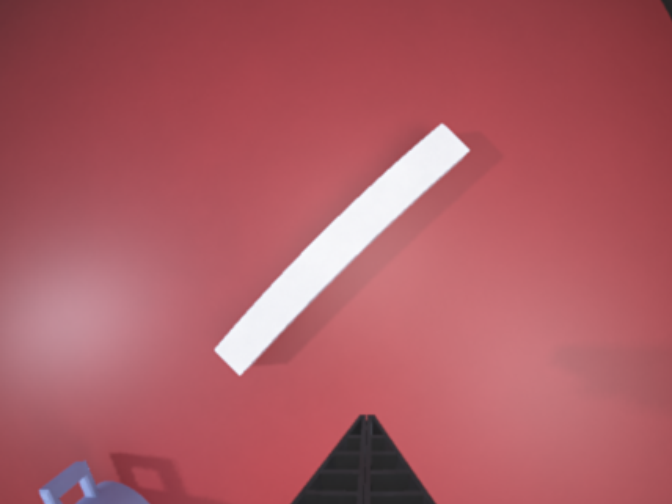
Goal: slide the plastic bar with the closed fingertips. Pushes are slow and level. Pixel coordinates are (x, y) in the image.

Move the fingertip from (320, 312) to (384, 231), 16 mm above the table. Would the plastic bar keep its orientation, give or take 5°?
Yes.
